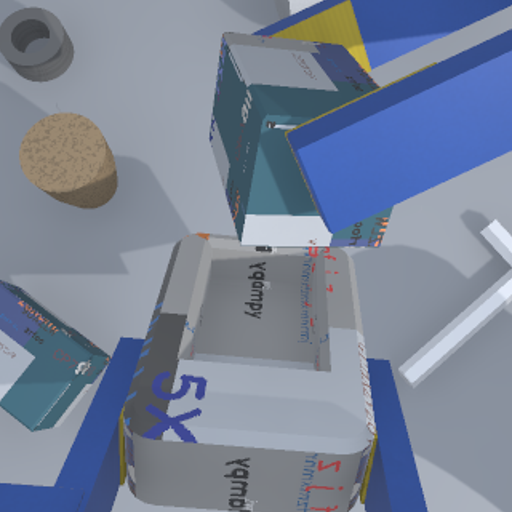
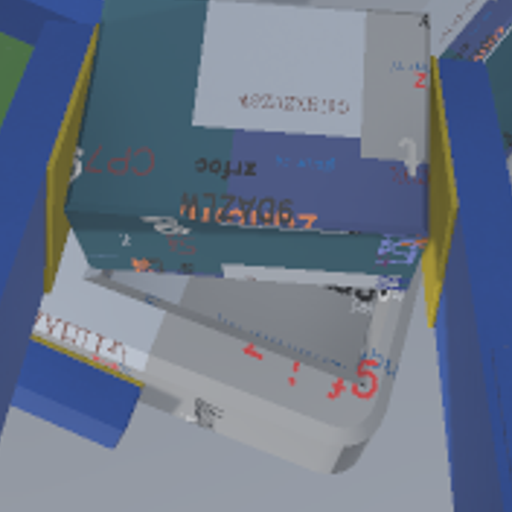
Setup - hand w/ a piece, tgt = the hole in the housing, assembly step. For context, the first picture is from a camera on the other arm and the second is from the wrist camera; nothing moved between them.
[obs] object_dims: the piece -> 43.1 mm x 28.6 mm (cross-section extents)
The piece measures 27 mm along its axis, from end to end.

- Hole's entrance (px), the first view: x=260, y=295
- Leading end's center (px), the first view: x=286, y=190
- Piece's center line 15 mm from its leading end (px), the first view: x=299, y=129
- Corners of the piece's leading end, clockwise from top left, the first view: x=212, y=143, x=317, y=149, x=374, y=247, x=243, y=246
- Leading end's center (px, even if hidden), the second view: x=259, y=175
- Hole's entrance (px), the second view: x=258, y=231
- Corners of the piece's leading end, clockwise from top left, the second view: x=130, y=76, x=404, y=96, x=401, y=286, x=97, y=264
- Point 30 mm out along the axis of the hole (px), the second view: x=268, y=156
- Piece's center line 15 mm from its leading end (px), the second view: x=258, y=138
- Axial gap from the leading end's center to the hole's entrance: 30.4 mm
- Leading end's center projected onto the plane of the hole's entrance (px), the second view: x=250, y=250
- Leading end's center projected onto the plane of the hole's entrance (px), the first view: x=273, y=297
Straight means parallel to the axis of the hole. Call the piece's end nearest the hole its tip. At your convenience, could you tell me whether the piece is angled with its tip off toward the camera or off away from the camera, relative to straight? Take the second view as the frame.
Away
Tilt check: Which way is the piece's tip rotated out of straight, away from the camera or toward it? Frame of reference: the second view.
The tip is rotated 4.4° away from the camera.
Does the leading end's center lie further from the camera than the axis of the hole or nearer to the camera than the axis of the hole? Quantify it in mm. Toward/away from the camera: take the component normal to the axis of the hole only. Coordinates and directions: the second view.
3.1 mm nearer
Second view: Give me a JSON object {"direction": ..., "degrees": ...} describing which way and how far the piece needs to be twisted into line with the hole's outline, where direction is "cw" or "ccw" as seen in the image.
{"direction": "cw", "degrees": 15.0}
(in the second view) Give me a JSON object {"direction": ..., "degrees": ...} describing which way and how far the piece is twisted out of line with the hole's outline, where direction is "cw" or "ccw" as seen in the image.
{"direction": "ccw", "degrees": 15.0}
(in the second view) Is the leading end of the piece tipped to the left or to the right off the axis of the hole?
Right
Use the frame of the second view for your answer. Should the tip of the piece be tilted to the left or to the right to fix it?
The tip should be tilted to the left.
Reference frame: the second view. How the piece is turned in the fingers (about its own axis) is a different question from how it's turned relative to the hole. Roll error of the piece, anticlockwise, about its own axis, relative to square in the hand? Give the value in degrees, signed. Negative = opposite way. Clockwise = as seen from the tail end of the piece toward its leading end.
+0.1
